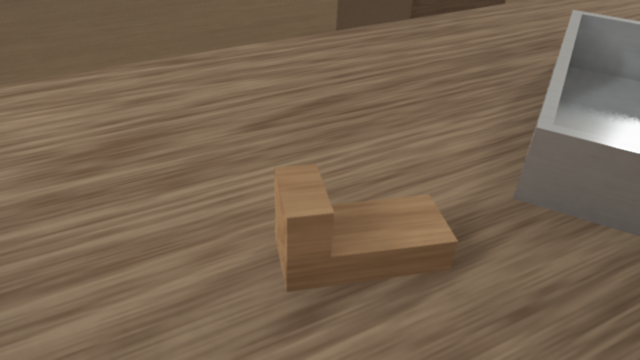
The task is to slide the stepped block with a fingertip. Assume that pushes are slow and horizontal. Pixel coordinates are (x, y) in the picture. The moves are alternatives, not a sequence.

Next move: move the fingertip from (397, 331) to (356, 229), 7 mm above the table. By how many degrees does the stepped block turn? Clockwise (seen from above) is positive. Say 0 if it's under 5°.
-30

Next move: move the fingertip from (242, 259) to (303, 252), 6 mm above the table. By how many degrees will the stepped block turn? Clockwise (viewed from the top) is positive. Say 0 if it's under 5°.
0

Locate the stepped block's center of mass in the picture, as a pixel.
(348, 233)

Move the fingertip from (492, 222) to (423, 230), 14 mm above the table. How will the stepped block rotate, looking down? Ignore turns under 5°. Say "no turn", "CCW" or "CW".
no turn

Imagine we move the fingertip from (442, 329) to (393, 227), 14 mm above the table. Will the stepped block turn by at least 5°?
Yes.

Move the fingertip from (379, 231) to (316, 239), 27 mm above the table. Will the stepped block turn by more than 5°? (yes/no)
yes

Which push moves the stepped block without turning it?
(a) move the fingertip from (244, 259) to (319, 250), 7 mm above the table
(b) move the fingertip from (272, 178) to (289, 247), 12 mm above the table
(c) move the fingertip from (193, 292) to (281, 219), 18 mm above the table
(a)

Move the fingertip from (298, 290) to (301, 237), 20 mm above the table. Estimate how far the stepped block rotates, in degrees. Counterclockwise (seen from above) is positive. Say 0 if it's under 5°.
-19

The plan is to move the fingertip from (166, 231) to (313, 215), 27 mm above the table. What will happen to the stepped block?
It slides along with almost no turn.
